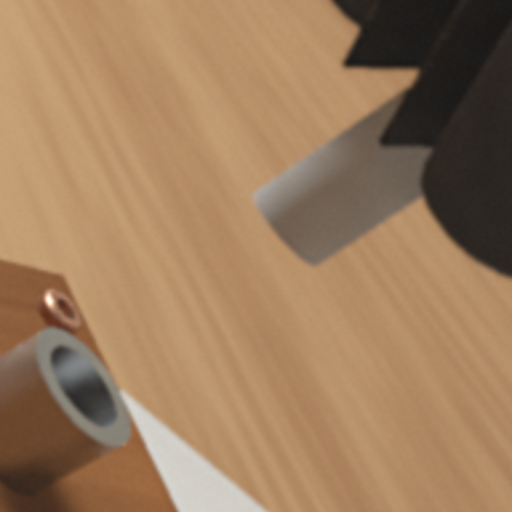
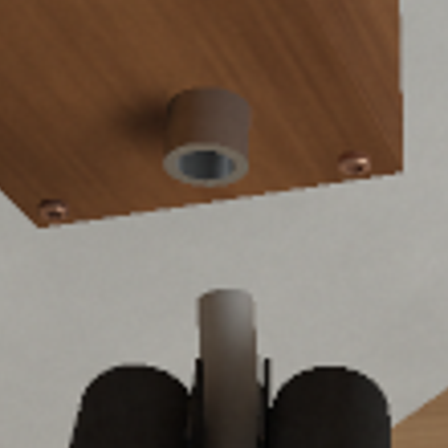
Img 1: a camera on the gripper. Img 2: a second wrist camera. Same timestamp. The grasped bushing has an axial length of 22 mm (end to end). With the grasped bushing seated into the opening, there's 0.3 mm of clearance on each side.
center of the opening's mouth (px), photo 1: [83, 386]
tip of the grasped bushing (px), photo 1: [285, 229]
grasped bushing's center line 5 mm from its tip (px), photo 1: [346, 187]
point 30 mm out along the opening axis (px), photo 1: [444, 170]
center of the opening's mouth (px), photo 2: [205, 165]
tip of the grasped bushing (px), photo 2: [225, 300]
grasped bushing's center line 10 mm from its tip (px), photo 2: [230, 377]
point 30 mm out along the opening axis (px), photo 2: [195, 385]
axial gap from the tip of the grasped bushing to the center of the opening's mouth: 19 mm
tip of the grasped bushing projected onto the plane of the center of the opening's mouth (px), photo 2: [230, 166]
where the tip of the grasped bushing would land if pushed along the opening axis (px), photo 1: [77, 356]
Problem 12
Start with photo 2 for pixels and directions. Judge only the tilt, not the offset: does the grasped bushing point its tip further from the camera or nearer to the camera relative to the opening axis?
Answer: nearer
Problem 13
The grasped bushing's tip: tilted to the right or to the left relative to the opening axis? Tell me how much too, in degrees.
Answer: 6° left
